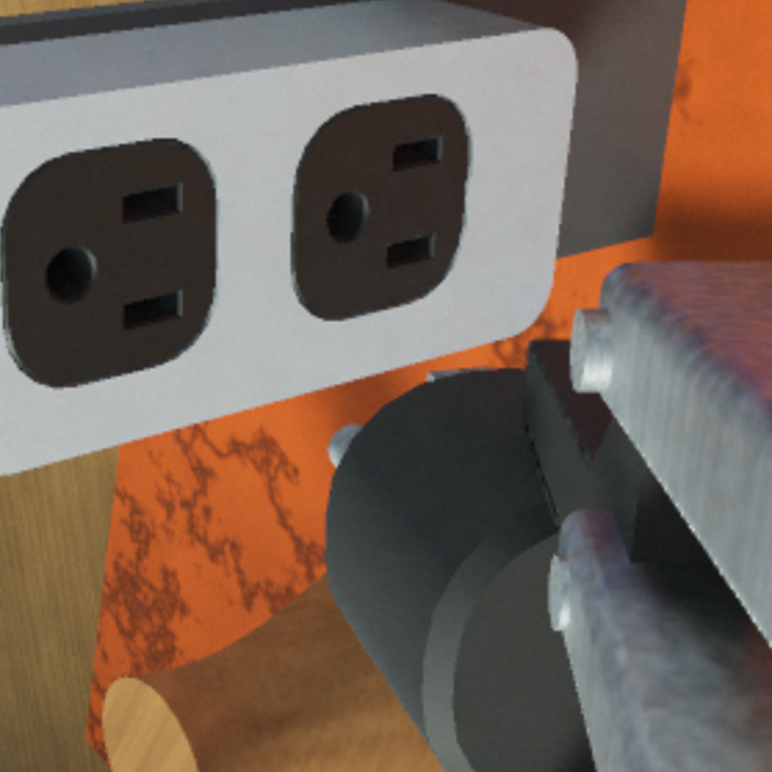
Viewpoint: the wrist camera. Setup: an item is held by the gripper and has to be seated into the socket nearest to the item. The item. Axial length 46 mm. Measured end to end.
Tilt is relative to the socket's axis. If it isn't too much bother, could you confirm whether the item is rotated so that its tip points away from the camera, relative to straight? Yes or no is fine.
Yes
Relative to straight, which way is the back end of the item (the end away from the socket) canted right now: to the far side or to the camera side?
Camera side
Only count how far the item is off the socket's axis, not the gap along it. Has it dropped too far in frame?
Yes
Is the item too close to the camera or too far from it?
Too far
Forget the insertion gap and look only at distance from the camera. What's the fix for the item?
Move it toward the camera.
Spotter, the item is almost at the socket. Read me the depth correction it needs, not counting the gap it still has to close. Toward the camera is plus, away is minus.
+9 mm
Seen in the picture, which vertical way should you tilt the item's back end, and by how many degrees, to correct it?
Up, 10°
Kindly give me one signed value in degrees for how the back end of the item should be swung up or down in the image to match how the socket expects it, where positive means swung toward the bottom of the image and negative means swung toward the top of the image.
-10°
